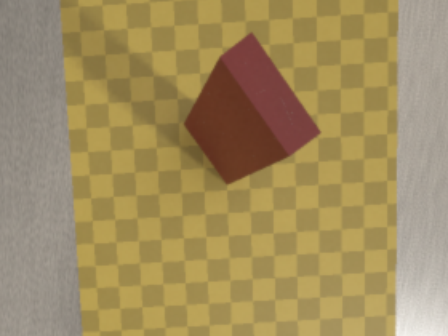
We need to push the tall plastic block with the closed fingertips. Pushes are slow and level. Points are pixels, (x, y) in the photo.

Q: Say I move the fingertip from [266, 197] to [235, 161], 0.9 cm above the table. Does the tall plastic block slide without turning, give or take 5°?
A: Yes
